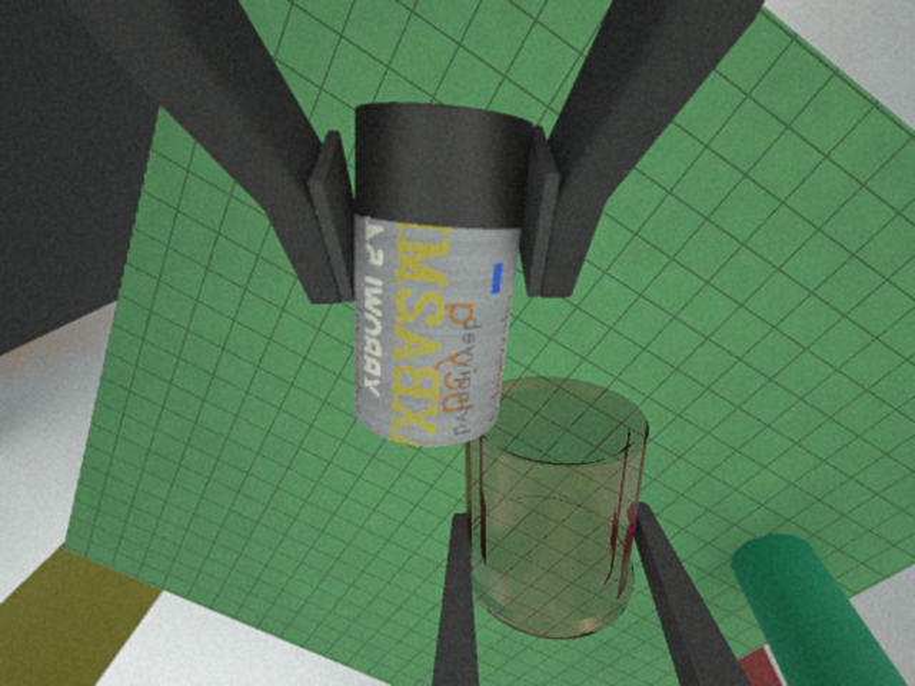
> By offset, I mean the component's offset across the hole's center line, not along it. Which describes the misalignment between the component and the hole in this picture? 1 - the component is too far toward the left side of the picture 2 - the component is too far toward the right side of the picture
1
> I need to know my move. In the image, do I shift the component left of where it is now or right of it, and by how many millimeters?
Right of it, 29 mm
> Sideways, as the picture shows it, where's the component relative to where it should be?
Too far left
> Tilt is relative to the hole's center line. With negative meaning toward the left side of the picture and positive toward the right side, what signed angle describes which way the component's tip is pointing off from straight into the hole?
-6°
